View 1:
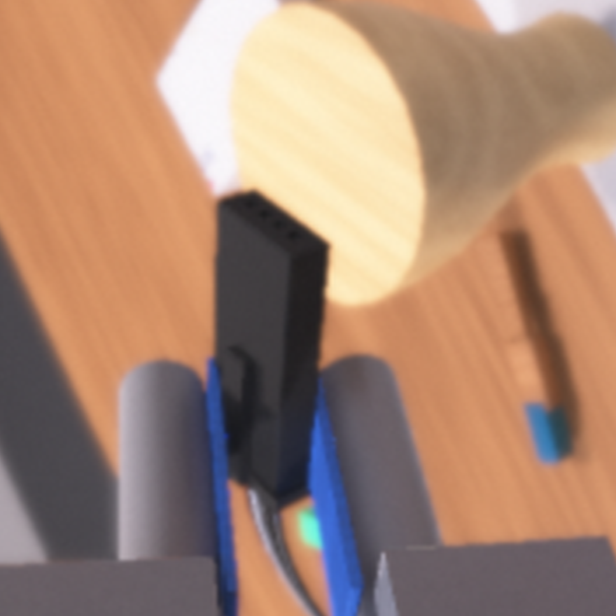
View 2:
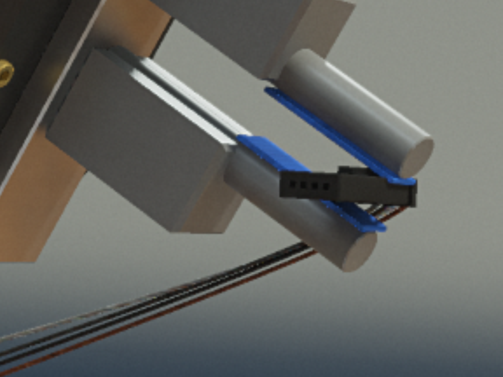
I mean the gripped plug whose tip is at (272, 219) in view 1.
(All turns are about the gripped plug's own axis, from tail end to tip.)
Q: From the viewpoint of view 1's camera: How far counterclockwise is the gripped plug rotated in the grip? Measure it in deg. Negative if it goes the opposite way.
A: +30
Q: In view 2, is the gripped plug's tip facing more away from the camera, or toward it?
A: Toward
